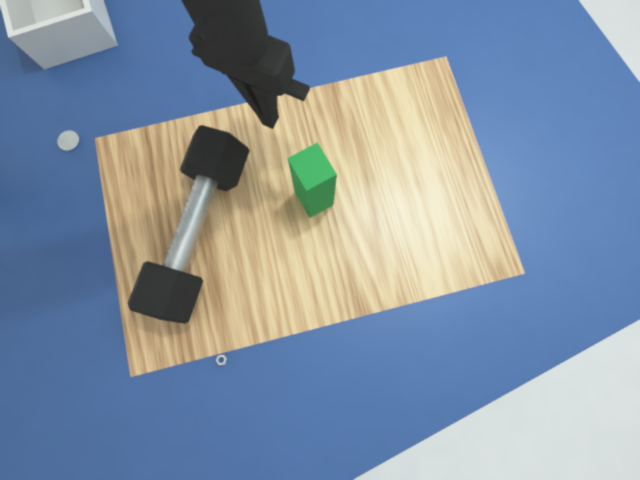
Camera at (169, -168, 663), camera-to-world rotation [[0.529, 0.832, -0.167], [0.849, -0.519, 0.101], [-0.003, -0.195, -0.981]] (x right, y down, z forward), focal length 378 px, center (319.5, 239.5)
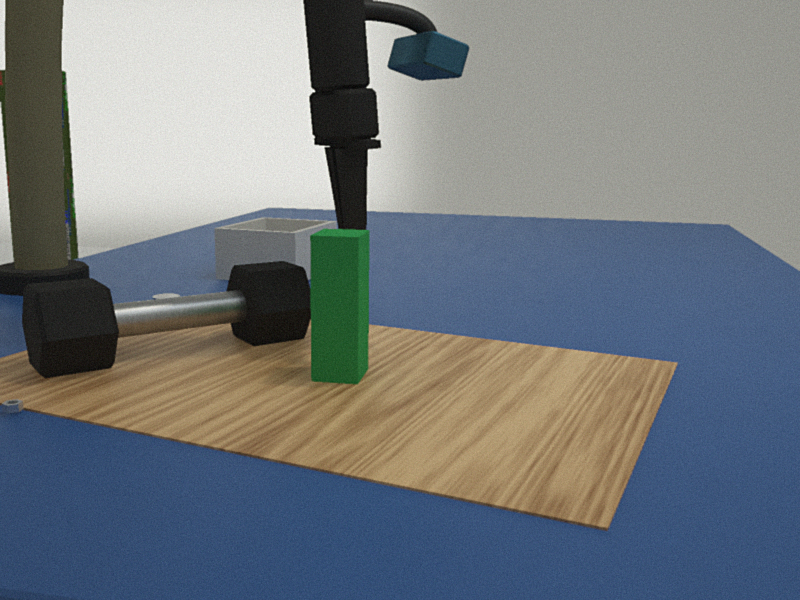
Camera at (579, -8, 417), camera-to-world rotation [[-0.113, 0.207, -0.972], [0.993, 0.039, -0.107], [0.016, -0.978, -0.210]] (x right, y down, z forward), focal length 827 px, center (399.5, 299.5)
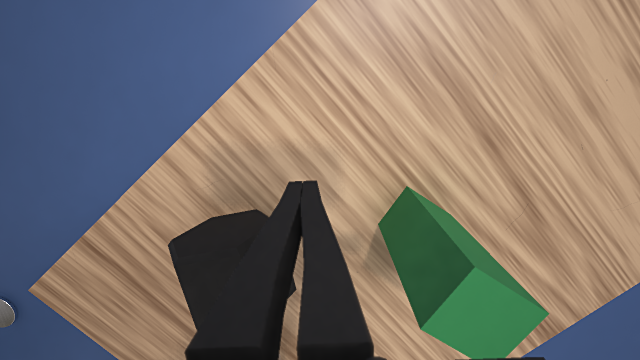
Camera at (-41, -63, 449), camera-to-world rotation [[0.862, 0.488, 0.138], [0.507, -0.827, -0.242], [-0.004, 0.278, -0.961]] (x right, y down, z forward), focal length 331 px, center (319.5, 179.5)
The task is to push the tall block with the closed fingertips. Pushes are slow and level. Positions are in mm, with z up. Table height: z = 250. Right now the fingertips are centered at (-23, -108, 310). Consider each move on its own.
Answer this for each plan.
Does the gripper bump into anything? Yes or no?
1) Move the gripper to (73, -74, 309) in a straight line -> Yes
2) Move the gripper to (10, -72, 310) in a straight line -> No
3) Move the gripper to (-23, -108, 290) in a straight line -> No
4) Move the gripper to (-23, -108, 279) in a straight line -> No
